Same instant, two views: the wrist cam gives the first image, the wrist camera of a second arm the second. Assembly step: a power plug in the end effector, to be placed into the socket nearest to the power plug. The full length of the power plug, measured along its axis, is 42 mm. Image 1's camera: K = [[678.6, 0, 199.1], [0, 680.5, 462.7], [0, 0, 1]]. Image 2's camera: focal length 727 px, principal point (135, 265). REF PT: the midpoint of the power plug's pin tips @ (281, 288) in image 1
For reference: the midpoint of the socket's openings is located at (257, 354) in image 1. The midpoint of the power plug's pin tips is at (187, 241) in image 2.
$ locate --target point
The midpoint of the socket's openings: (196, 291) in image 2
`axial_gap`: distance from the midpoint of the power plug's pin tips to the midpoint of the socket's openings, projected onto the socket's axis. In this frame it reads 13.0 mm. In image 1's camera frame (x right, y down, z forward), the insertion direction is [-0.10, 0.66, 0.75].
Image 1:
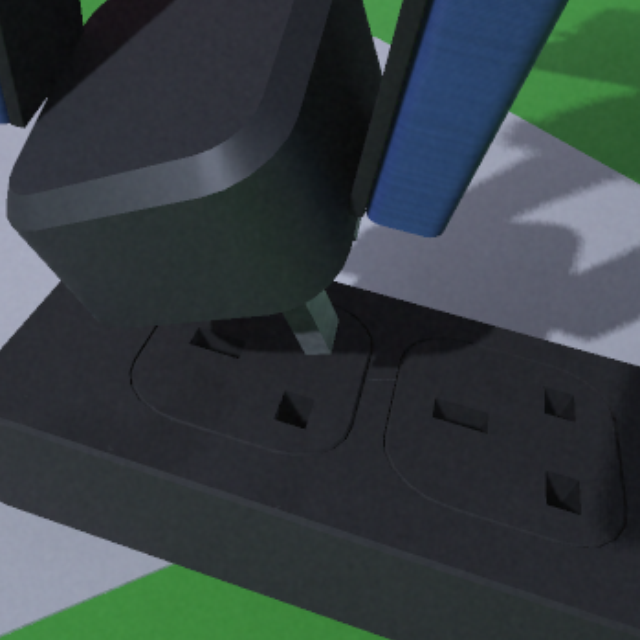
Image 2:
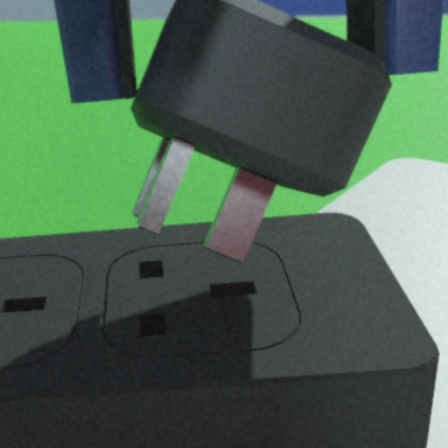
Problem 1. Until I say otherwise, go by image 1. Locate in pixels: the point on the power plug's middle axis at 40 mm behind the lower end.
(165, 72)
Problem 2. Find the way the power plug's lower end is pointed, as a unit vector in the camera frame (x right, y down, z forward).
[0.45, 0.46, 0.77]
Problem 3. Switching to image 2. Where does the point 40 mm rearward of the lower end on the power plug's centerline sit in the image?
(269, 47)
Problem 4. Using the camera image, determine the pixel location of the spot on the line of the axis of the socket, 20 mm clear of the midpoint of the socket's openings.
(191, 204)
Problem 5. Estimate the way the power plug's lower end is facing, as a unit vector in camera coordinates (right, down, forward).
[-0.38, 0.92, 0.14]
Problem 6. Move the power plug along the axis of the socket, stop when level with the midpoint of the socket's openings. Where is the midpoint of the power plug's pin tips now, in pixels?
(191, 297)
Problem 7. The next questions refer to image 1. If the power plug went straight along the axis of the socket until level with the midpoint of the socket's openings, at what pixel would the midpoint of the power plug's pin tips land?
(267, 350)
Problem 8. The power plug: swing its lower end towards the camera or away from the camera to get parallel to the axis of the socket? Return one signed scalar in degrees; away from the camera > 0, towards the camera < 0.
-18
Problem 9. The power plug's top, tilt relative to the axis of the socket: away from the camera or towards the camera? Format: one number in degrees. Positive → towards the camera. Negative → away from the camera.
+18
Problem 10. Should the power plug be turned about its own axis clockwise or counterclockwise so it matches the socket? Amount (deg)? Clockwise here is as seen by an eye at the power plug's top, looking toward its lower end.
0 degrees
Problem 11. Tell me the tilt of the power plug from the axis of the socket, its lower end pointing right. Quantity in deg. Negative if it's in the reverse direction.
+29
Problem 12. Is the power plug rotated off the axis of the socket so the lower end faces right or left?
right
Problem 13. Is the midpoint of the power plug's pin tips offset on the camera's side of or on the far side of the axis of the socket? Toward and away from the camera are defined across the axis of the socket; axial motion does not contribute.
far side
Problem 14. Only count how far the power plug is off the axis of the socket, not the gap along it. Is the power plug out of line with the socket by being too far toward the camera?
No
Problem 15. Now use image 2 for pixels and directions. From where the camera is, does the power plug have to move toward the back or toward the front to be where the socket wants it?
back
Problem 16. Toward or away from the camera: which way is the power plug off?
Toward the camera
